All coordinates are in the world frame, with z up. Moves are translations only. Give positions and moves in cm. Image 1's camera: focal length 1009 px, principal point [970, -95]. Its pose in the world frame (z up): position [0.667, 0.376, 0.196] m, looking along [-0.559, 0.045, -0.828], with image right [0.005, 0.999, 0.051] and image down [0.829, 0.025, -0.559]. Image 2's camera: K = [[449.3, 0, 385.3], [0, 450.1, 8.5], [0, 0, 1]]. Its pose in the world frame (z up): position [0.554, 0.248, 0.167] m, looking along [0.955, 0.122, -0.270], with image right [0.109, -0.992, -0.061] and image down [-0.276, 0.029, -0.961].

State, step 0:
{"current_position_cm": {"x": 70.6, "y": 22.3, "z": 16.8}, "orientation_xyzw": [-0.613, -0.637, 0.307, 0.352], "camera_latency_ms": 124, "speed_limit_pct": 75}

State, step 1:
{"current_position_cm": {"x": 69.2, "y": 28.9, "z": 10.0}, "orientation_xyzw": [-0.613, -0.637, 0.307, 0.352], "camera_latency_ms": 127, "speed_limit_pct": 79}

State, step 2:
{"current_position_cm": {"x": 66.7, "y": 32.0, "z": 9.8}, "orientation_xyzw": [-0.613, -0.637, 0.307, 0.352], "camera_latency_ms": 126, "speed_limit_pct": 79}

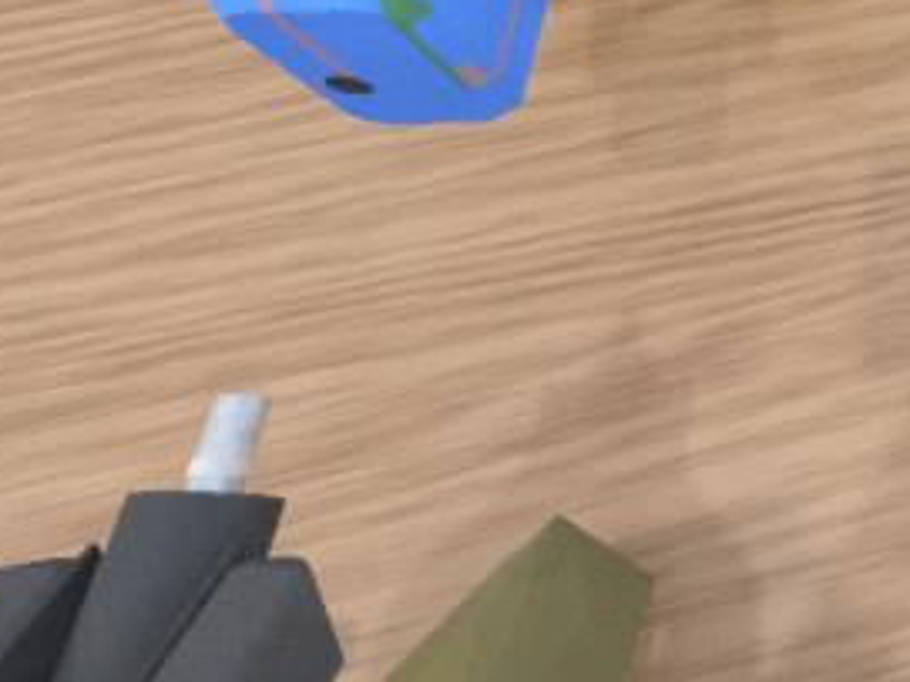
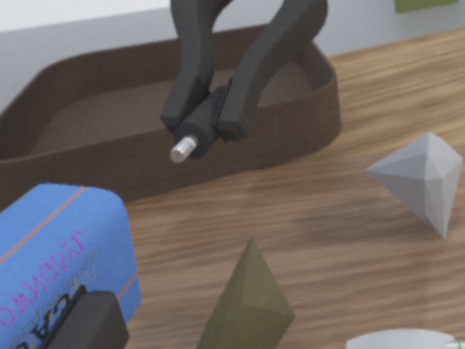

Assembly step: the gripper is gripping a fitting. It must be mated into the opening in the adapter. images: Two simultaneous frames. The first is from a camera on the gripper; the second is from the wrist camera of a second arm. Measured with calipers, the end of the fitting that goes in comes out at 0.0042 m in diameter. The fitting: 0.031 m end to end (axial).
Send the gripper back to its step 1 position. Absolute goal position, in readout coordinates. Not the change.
{"x": 69.2, "y": 28.9, "z": 10.0}

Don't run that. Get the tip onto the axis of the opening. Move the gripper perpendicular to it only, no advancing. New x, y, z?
{"x": 66.7, "y": 31.7, "z": 9.4}

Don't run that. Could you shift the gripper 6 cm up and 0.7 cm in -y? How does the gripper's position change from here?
{"x": 0.0, "y": -0.7, "z": 6.0}
